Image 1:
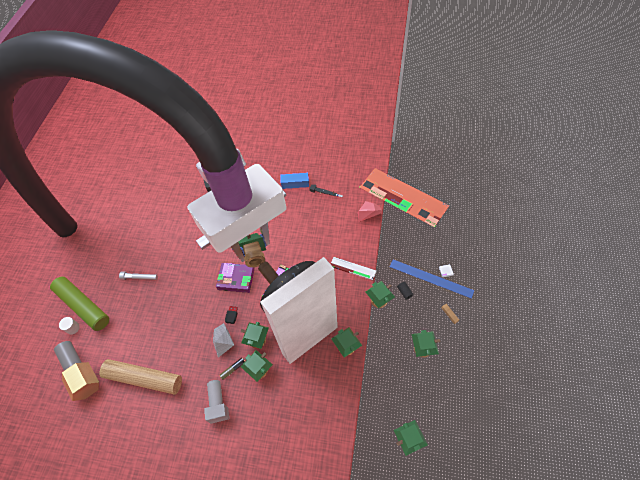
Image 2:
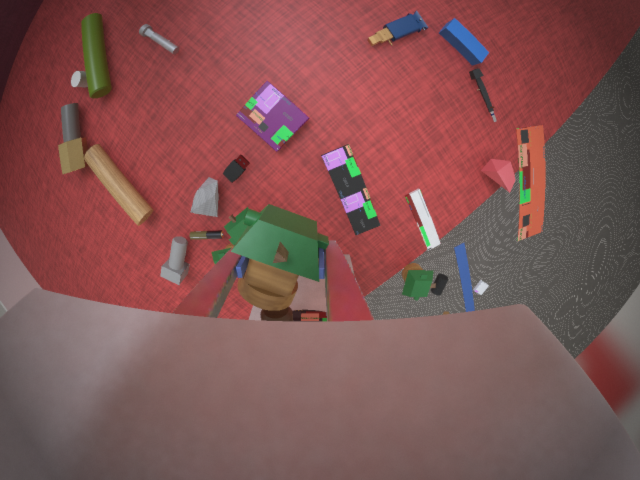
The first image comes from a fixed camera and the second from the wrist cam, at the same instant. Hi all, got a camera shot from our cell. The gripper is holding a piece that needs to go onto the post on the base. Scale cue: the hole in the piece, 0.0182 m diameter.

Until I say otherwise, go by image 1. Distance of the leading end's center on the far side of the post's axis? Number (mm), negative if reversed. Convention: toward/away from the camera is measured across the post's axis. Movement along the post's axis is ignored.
0.8
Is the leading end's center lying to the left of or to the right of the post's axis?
Left
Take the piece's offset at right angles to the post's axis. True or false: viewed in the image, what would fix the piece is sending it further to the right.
True
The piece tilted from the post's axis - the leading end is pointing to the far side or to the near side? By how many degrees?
Near side, 5°
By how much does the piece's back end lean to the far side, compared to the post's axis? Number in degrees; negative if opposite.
5
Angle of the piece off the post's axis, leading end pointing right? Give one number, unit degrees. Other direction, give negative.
-21
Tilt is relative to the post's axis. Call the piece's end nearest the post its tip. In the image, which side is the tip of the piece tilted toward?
Left
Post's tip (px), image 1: (262, 265)
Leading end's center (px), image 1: (255, 262)
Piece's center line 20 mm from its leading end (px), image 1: (252, 250)
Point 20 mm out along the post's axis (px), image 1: (254, 255)
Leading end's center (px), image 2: (265, 291)
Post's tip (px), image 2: (276, 310)
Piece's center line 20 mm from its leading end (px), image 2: (277, 257)
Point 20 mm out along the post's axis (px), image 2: (272, 277)
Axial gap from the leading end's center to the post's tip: 11.0 mm
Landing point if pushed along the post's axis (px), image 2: (267, 308)
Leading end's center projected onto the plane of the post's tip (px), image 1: (259, 267)
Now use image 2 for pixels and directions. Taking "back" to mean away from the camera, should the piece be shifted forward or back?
forward
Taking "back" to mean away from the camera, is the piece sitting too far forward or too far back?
too far back
